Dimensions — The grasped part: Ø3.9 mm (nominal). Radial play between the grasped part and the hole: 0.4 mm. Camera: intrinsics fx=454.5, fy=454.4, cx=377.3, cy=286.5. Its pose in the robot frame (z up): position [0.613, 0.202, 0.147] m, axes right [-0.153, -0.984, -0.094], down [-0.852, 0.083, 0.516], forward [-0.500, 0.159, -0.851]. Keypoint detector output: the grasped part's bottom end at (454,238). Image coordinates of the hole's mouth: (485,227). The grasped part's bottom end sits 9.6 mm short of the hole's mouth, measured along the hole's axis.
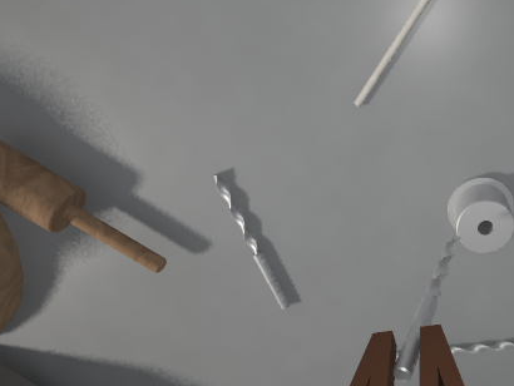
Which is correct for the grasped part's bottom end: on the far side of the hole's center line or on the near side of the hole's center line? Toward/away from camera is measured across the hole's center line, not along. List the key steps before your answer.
Leading end at (454,238), hole at (485,227)
Gap along the axis ≈ 9.6 mm
Pushed straight in, it lands at (452,225)
Its miss has a component of 9.1 px to the near side
Scale that way ≈ 3.01 px/mm
Offset = 9.1 / 3.01 = 3.0 mm
So: Near side
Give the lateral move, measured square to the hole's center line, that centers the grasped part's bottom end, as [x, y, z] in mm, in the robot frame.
[-1.9, -9.7, 0.0]
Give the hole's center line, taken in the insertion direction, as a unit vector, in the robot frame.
[0.00, 0.00, -1.00]
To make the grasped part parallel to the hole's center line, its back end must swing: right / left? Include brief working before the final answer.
Leading end at (454,238)
50 mm back along its center line: (409,355)
If it were straight, that would be at (467,349)
The difference has a component of 59.0 px left
At about 5.06 px/mm, that's 59.0 / 5.06 = 11.7 mm
Its back end leans asin(11.7 / 50) = 14° that way, so its leading end points right
So: Right
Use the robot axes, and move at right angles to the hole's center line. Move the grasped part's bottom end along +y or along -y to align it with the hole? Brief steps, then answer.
Move right ≈ 9.4 mm, along [0.12, -0.99, 0.00]
Move to the far side ≈ 3.0 mm, along [-0.99, -0.12, 0.00]
y: 9.4 × -0.99 + 3.0 × -0.12 = -9.7 mm
So: -y
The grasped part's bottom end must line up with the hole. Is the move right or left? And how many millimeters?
Right, 9.4 mm
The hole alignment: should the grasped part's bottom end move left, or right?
Right
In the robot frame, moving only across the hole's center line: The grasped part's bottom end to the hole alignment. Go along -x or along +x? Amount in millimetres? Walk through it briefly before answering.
Move right ≈ 9.4 mm, along [0.12, -0.99, 0.00]
Move to the far side ≈ 3.0 mm, along [-0.99, -0.12, 0.00]
x: 9.4 × 0.12 + 3.0 × -0.99 = -1.8 mm
So: -x, 1.8 mm
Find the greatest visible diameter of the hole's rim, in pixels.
16 px
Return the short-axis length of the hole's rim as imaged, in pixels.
14 px
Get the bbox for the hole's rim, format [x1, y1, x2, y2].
[477, 220, 493, 235]
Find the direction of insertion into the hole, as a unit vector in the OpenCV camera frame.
[0.09, -0.52, 0.85]
